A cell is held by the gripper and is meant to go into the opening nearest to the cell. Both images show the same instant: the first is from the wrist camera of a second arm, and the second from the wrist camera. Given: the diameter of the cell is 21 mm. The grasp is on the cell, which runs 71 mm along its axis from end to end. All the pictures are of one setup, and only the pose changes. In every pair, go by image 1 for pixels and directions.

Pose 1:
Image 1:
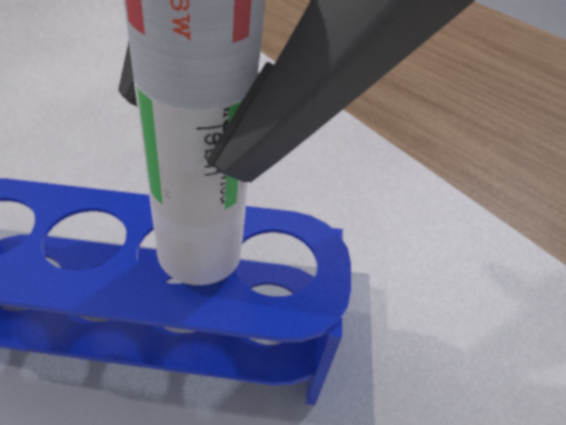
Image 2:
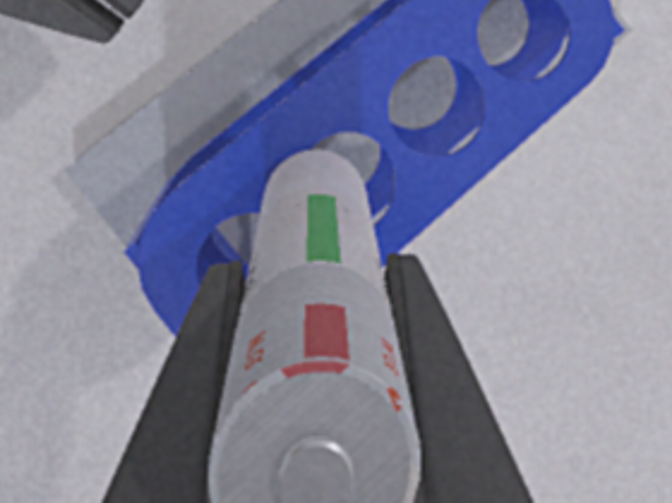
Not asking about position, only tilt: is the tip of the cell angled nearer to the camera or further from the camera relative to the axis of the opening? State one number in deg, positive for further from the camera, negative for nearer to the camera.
0

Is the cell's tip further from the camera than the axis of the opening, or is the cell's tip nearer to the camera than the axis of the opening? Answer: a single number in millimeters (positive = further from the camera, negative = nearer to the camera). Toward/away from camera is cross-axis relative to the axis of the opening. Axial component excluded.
-4.5

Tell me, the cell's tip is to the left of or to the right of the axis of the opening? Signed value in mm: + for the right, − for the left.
5.3
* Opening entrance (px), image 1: (178, 249)

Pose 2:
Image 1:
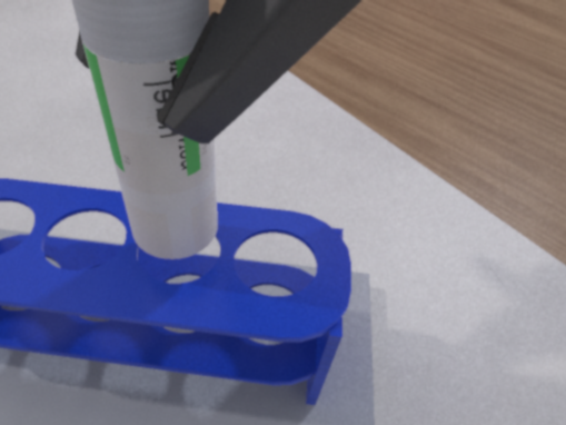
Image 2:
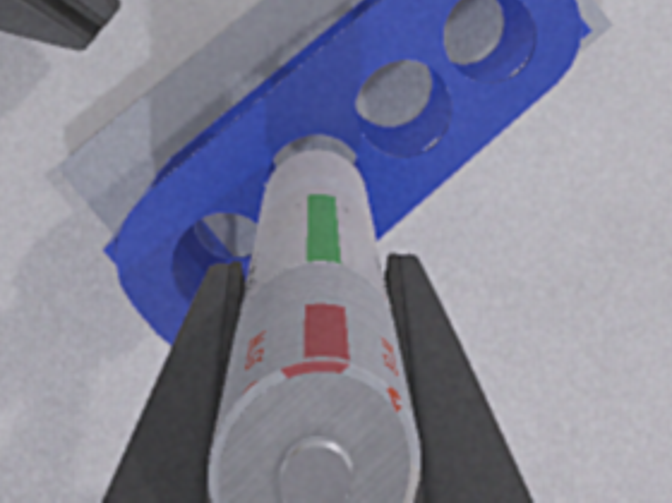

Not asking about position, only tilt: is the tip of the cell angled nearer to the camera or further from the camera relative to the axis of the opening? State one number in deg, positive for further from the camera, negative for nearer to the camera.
0

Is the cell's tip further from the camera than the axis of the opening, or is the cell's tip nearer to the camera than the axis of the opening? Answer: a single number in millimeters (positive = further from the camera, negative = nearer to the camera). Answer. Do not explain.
0.0

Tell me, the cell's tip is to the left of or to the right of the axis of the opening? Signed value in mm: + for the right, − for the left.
0.0
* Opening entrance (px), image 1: (178, 249)

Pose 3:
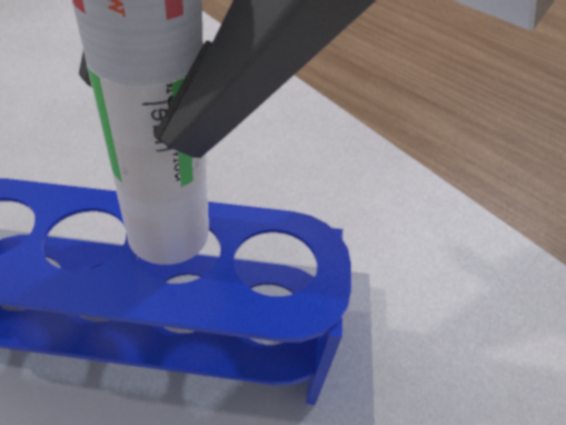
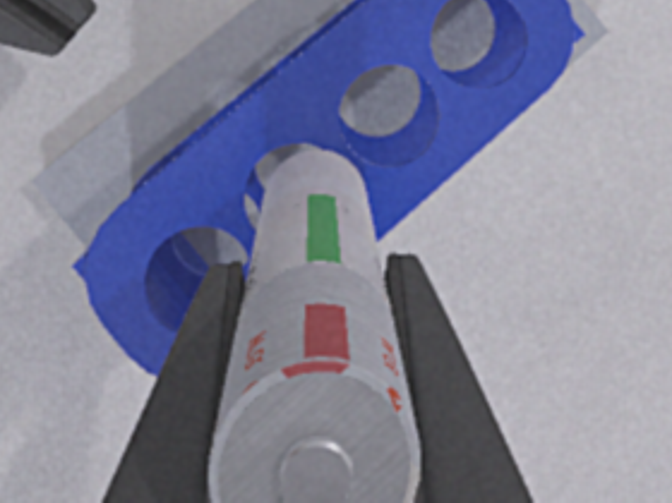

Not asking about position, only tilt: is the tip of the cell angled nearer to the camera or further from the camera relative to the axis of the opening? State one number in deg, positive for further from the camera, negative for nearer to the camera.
-1

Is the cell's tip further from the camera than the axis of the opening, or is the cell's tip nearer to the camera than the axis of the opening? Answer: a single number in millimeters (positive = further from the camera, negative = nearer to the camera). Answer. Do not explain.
3.4

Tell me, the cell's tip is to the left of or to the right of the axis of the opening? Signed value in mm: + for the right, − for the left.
-2.0
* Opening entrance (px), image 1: (178, 249)

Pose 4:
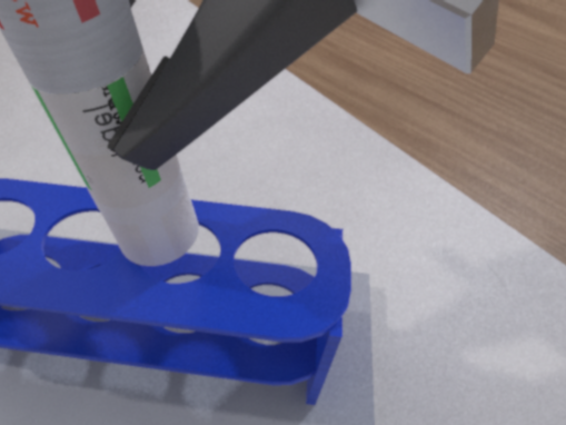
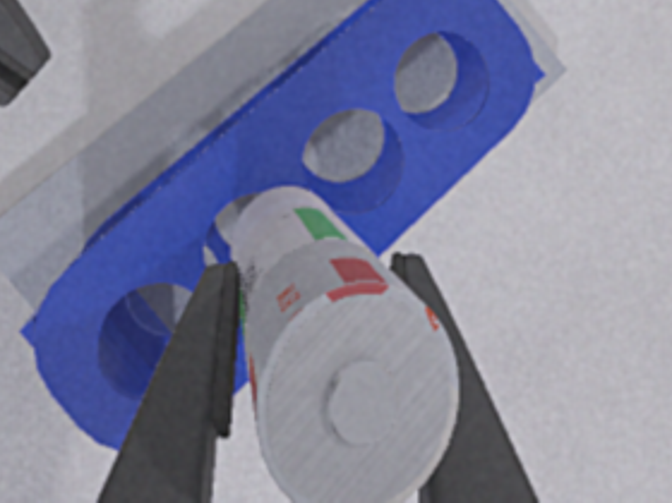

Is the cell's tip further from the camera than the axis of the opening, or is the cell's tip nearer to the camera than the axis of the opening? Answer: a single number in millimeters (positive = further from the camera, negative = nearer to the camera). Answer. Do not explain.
3.5

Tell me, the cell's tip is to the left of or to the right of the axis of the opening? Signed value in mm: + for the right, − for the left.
-4.3
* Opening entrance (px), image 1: (178, 249)

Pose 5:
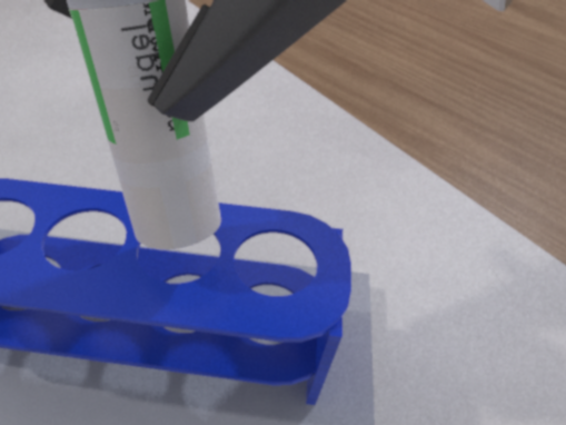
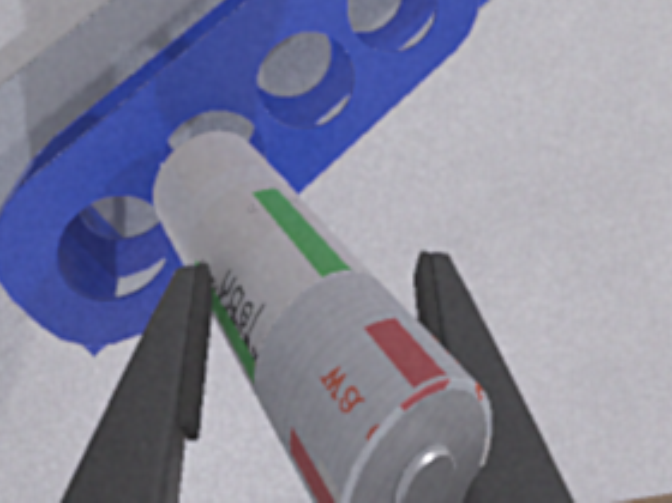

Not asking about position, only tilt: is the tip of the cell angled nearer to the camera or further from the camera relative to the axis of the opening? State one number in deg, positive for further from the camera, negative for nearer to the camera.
-18

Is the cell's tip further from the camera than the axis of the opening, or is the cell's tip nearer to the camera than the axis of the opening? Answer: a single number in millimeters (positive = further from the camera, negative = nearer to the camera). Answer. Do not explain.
-1.6

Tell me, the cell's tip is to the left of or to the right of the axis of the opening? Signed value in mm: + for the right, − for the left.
0.8
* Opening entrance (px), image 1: (178, 249)
